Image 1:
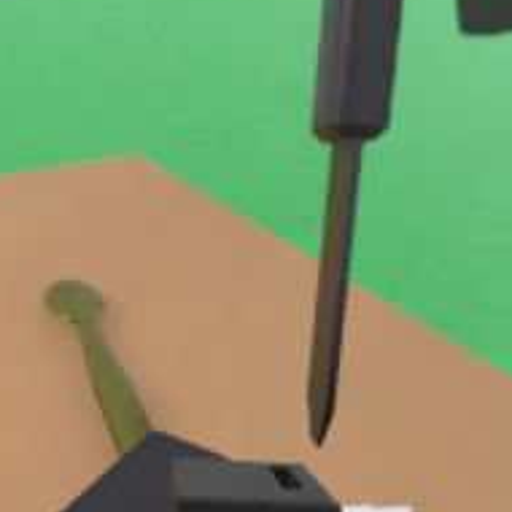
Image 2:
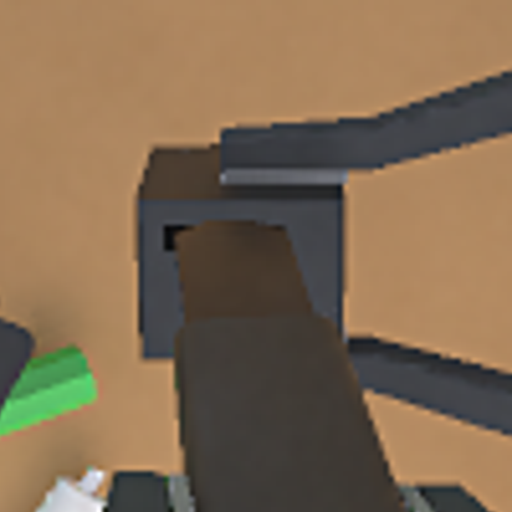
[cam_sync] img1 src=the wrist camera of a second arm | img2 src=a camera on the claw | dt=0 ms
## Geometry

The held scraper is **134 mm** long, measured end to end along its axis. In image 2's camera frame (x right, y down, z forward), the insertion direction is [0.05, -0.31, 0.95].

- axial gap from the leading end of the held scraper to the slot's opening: 7.3 mm
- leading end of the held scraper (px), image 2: [227, 222]

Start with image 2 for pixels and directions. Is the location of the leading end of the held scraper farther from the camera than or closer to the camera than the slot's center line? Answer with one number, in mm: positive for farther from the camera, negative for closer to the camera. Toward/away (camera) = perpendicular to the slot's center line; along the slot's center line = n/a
-5.0
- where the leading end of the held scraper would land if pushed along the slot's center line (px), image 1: [312, 479]
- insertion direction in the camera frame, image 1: [-0.06, 0.98, 0.16]
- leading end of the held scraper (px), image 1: [315, 442]

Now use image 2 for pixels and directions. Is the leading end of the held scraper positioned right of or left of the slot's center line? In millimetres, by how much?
right, 0.3 mm
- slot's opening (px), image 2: [223, 238]
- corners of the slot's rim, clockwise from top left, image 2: [163, 226], [284, 225], [284, 250], [163, 250]

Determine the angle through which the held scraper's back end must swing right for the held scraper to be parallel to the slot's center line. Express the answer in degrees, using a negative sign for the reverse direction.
-6

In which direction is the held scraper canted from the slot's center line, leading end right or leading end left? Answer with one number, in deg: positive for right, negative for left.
-6
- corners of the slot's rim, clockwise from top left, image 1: [268, 466], [288, 467], [306, 489], [284, 488]
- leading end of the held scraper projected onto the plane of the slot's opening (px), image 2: [229, 209]
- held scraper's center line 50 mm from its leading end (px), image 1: [343, 171]
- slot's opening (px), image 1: [286, 477]
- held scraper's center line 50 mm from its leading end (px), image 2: [253, 335]
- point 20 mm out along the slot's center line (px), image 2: [219, 277]

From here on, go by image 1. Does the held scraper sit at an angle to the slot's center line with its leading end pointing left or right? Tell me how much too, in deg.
left, 1 degree
